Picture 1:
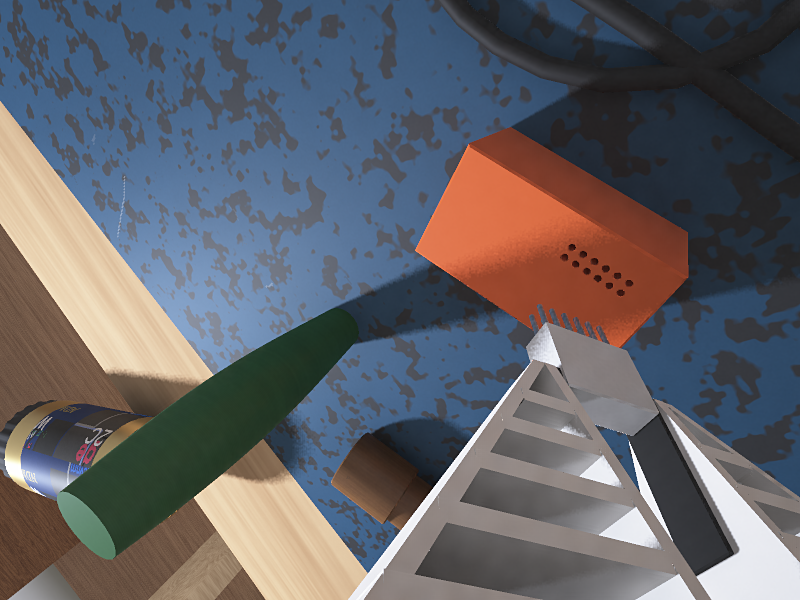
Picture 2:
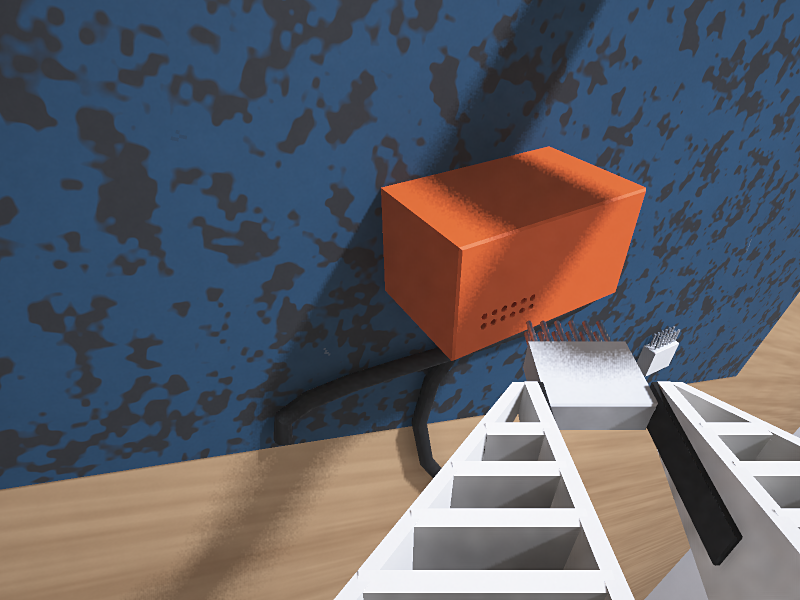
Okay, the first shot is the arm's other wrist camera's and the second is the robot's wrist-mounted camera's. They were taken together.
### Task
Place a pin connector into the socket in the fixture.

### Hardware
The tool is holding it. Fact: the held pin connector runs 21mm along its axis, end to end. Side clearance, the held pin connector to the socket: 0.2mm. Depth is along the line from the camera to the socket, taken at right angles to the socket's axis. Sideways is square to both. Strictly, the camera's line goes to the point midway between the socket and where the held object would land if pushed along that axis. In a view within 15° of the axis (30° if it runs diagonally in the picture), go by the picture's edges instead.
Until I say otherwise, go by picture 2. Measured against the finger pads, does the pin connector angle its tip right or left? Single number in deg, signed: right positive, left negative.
0
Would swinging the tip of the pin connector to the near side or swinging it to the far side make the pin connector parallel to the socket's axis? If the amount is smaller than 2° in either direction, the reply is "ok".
Near side
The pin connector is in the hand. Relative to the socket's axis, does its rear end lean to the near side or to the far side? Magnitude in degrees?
Near side, 21°
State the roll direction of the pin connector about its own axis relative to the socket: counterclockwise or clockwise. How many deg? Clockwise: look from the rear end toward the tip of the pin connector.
Clockwise, 1°
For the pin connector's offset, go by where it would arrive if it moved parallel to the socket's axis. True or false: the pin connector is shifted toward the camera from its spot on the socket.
True
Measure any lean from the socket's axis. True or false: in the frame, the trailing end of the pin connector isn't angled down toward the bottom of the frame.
False
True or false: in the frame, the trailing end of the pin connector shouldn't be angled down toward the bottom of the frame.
True
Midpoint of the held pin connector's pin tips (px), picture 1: (565, 322)
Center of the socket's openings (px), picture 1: (596, 270)
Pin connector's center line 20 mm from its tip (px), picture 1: (600, 408)
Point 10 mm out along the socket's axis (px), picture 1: (588, 289)
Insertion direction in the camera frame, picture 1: [0.46, -0.39, 0.80]
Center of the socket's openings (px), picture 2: (508, 311)
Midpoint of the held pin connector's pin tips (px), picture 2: (562, 327)
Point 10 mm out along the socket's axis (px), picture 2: (541, 338)
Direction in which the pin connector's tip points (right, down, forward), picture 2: [0.00, -0.61, 0.79]
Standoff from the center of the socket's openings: 14.2 mm
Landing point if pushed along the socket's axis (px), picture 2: (511, 289)
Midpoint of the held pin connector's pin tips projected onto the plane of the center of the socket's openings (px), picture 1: (579, 292)
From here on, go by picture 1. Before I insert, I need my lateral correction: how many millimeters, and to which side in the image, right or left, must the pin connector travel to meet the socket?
1.3 mm, right
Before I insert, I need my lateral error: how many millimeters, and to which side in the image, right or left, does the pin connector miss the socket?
1.3 mm, left
